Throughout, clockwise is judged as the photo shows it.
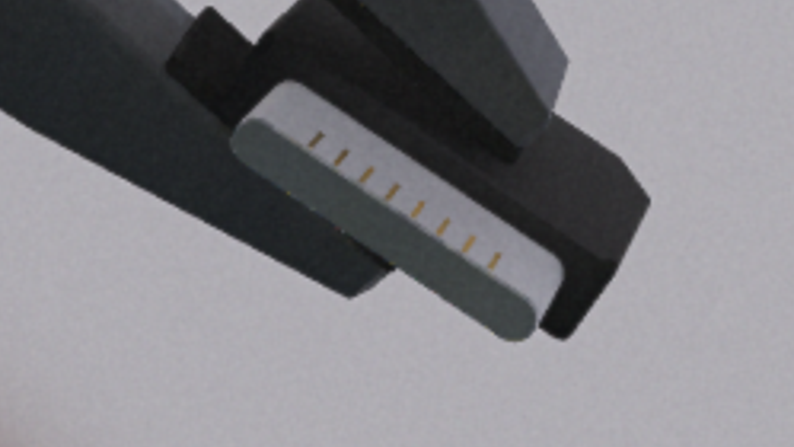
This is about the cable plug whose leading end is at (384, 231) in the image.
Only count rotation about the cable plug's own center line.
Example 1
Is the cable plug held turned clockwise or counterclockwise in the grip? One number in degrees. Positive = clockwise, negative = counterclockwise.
-12
